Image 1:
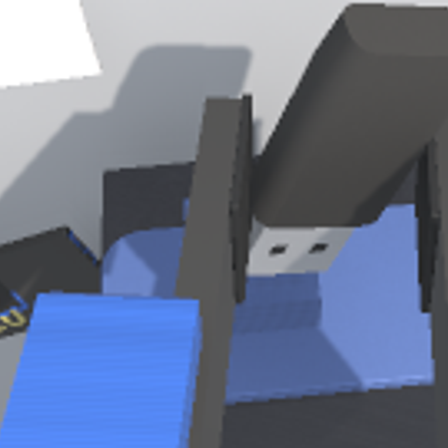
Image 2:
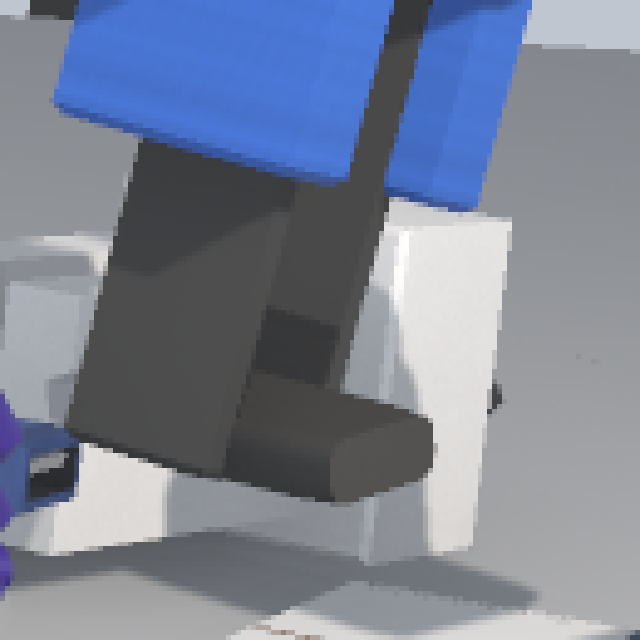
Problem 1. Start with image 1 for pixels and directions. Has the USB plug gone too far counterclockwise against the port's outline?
Yes

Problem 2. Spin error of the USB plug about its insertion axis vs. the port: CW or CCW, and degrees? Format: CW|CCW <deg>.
CCW 10.4

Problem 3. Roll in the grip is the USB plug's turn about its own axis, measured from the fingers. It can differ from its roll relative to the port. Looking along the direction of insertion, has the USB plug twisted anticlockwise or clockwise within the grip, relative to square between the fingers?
anticlockwise

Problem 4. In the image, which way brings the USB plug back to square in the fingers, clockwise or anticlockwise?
clockwise

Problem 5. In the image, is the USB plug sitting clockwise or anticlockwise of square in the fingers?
anticlockwise

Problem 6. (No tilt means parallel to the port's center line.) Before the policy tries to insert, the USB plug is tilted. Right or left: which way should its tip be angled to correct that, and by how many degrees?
Right, 21.8 degrees

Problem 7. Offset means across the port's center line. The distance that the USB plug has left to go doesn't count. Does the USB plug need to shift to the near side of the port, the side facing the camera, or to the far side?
far

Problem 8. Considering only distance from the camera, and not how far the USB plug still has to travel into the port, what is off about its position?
It is too close to the camera

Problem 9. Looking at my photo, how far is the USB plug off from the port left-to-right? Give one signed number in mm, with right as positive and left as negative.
+4.0 mm
